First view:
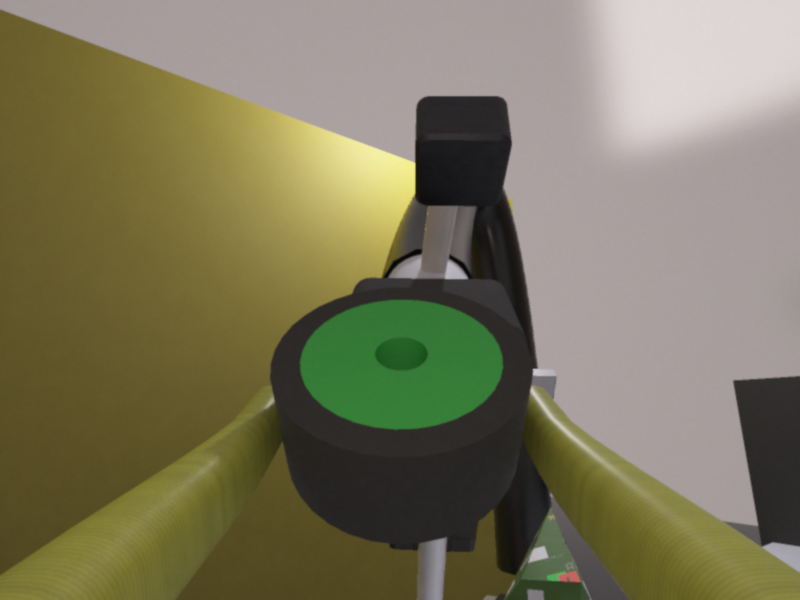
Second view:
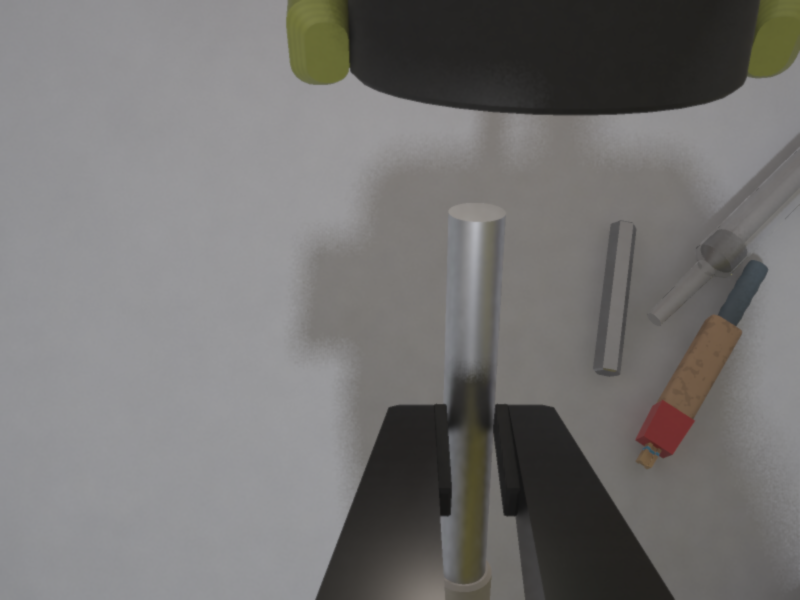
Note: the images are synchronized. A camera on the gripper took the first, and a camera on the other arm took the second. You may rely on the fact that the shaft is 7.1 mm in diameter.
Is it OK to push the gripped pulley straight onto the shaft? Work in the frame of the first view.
Not yet. Move the gripped pulley 7.2 mm right and 3.1 mm farther from the camera. Then push it straight on.
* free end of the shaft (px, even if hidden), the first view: [435, 479]
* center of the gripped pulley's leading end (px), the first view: [402, 438]
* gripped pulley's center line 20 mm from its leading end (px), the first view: [401, 361]
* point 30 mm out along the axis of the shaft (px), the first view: [440, 377]
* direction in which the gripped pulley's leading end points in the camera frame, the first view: [0.01, 0.84, 0.54]
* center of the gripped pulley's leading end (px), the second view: [541, 72]
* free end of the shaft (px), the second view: [477, 212]
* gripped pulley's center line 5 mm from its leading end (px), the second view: [544, 29]
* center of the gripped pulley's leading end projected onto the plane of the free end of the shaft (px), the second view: [531, 204]
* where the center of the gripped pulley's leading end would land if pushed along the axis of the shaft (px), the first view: [402, 489]

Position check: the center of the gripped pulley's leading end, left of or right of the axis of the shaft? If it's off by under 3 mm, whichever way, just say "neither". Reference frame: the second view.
right

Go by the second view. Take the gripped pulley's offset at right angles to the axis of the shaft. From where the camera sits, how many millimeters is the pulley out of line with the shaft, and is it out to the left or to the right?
6.8 mm, to the right
